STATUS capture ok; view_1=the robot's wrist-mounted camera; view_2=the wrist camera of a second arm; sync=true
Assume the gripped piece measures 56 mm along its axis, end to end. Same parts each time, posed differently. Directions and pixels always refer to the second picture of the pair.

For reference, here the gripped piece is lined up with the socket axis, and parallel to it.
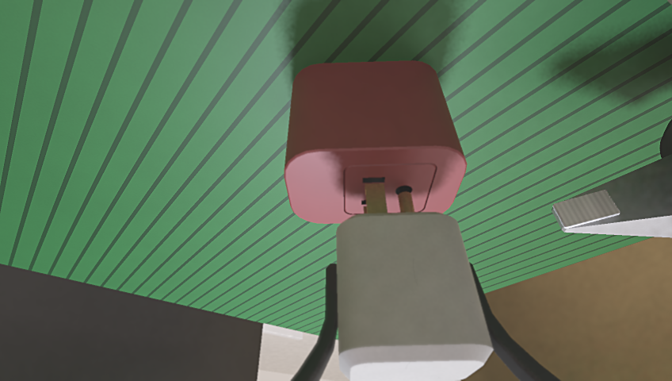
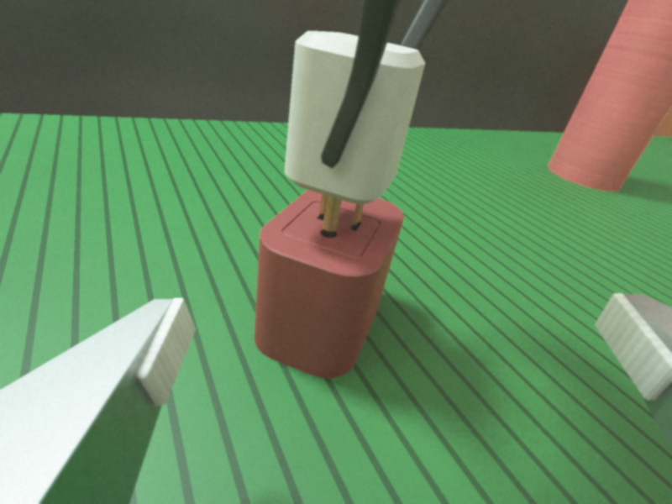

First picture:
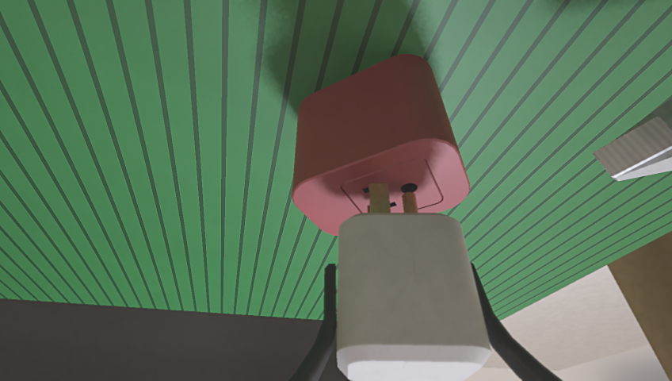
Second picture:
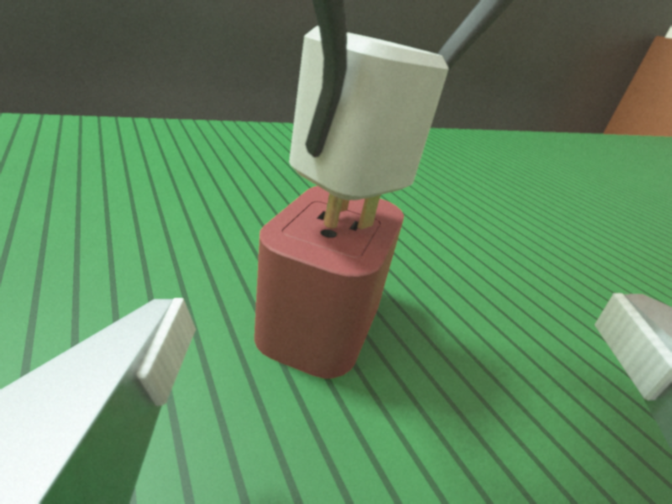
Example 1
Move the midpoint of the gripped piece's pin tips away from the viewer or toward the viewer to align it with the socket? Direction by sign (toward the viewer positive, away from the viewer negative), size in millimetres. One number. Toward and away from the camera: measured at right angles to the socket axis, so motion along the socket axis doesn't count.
-0.6
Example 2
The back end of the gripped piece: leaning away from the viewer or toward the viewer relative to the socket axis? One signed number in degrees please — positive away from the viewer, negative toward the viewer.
2
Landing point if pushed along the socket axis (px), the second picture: [341, 228]
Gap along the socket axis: 2.5 mm
